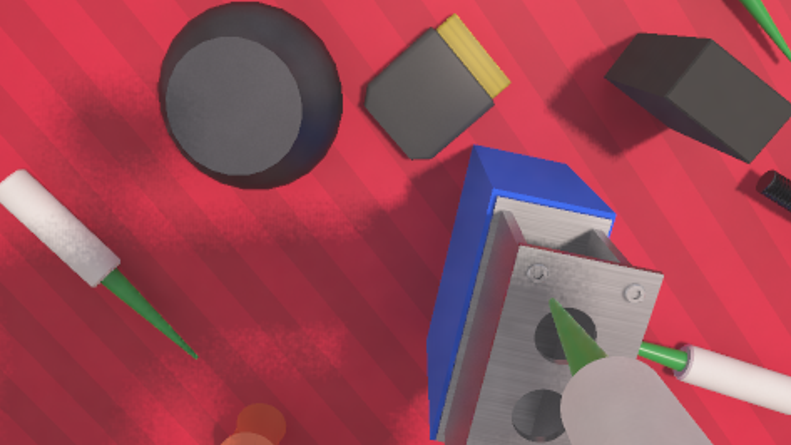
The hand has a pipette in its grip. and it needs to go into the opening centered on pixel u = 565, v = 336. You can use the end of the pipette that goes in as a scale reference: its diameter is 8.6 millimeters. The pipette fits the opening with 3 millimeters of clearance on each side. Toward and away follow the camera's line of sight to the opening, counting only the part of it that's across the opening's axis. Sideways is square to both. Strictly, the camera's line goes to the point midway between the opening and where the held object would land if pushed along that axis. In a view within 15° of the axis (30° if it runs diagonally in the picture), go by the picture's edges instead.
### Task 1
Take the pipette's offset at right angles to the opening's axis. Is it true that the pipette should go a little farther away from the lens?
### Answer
Yes

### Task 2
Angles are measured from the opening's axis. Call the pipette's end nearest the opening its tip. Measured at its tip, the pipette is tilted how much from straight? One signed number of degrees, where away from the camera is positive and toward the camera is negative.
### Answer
+2.6°

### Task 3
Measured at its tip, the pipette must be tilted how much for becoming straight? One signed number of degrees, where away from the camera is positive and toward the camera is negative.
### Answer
-2.6°

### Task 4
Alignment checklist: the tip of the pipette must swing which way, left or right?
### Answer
right
